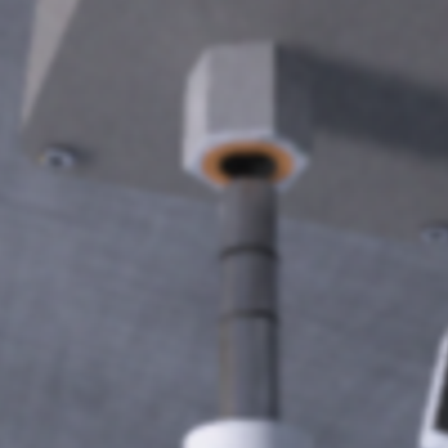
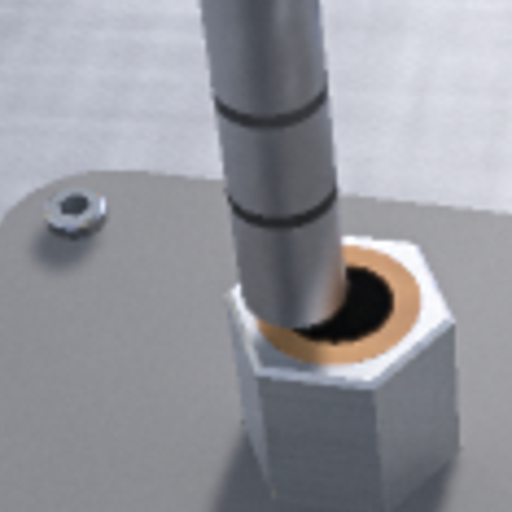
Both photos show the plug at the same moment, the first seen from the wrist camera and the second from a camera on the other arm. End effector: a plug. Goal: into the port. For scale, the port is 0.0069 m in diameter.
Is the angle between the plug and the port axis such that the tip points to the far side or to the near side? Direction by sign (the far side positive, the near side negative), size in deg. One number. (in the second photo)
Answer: 0
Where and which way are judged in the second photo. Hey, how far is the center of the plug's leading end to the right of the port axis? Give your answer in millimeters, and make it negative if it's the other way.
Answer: -2.5
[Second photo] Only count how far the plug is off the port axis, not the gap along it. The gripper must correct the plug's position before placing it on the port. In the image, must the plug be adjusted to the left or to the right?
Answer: To the right
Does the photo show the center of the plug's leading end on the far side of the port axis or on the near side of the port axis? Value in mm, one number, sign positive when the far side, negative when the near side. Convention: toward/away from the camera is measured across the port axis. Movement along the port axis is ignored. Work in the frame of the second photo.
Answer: -0.4
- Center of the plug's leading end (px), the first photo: [249, 186]
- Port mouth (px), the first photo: [247, 165]
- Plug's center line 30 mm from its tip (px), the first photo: [249, 442]
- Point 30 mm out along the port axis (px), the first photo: [245, 423]
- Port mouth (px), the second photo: [338, 304]
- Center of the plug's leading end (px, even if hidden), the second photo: [295, 300]
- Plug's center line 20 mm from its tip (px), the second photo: [264, 40]
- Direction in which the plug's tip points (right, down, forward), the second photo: [0.03, 0.64, 0.77]
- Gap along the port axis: 1.1 mm
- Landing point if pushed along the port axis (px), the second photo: [297, 313]
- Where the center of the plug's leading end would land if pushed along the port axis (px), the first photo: [249, 177]
